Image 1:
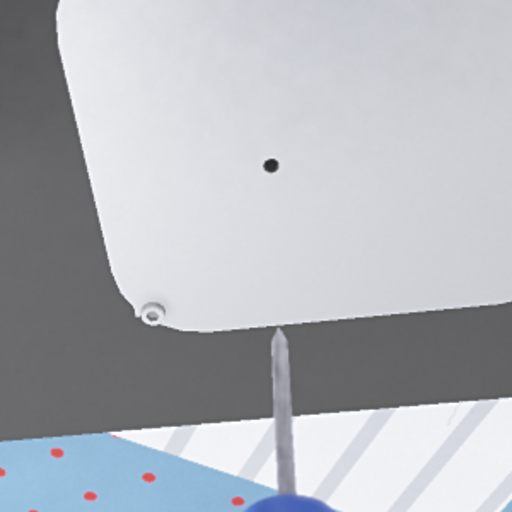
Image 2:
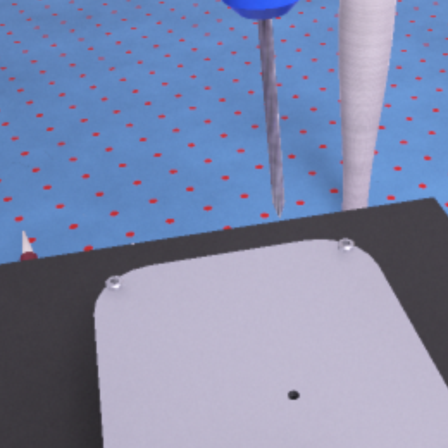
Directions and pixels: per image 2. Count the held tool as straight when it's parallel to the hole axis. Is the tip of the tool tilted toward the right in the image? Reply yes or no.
yes
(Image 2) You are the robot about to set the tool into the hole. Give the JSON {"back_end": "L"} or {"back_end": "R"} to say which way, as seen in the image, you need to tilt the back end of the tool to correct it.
{"back_end": "R"}
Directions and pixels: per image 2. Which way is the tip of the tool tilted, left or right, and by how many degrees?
Right, 3 degrees
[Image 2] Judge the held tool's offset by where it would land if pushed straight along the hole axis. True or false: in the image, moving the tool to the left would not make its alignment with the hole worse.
False
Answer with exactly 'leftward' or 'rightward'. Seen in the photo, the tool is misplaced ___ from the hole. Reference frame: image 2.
leftward
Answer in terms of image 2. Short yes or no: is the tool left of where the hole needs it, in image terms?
Yes
